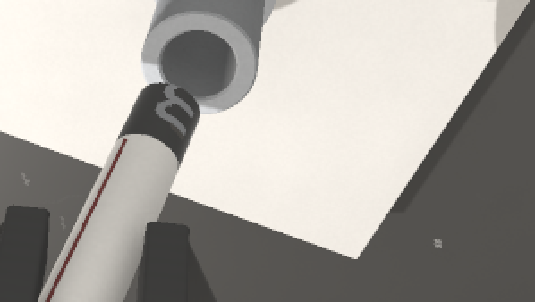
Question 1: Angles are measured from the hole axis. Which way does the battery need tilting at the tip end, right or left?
Left
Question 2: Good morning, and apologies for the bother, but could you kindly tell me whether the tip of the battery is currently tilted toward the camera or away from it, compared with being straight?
Toward
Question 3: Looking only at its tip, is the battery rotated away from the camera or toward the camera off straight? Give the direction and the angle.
Toward the camera, 14°
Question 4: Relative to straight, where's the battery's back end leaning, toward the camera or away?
It's leaning away from the camera.
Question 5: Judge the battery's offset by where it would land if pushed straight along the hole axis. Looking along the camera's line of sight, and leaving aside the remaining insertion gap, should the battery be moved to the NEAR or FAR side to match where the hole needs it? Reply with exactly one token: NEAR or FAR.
NEAR
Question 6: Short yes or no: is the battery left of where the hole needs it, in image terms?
Yes
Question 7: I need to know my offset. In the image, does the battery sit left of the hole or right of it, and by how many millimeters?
Left of it, 3 mm
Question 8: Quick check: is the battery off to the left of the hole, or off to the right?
It's off to the left.
